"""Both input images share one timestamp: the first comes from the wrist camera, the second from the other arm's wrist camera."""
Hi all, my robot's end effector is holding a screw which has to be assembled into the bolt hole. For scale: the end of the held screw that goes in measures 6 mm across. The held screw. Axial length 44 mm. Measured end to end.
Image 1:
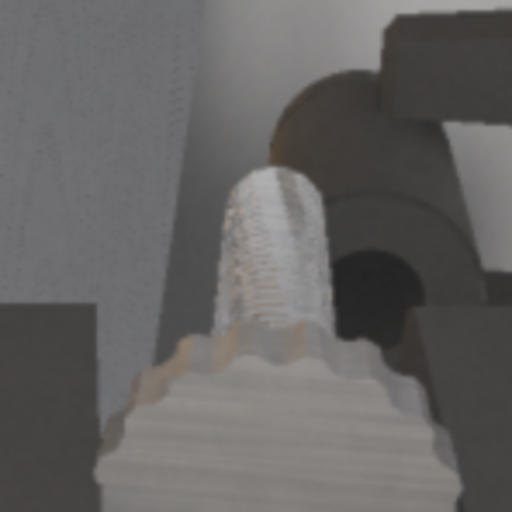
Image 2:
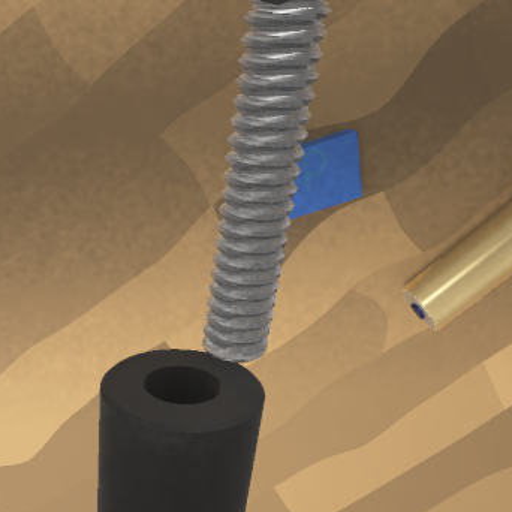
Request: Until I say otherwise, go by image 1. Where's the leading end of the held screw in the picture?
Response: (274, 211)

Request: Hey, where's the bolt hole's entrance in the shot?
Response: (370, 301)

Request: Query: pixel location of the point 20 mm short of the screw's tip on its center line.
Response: (274, 322)

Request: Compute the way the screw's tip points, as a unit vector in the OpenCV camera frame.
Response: [0.13, -0.29, 0.95]

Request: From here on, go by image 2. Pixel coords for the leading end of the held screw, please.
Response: (233, 348)

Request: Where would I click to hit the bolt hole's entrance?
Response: (182, 384)

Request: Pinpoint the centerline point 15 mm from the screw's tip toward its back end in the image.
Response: (261, 174)

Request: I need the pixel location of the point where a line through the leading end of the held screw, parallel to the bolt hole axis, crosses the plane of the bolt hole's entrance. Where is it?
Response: (233, 350)

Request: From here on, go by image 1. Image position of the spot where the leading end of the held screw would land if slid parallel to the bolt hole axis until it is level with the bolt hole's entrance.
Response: (274, 210)

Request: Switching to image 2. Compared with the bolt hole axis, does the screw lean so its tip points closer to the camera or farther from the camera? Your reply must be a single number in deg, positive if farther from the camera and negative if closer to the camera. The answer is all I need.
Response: 1

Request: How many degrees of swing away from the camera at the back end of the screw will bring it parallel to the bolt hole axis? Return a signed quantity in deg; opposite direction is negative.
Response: 1

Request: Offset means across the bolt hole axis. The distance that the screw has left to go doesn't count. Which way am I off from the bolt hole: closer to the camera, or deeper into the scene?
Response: Deeper into the scene.

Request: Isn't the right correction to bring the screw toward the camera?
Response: Yes

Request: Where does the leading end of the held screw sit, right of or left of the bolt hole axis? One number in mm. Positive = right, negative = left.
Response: 4

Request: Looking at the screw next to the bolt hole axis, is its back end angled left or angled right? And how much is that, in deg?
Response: 1 degree right

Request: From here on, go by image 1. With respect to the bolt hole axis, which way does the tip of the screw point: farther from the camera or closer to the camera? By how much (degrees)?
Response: 1 degree farther

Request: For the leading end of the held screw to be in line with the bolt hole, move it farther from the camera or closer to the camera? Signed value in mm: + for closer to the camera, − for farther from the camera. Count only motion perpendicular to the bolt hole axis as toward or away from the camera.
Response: -6

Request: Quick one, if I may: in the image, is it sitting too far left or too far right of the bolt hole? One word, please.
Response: left

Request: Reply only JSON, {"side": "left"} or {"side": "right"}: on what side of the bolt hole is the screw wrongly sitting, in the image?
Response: {"side": "left"}
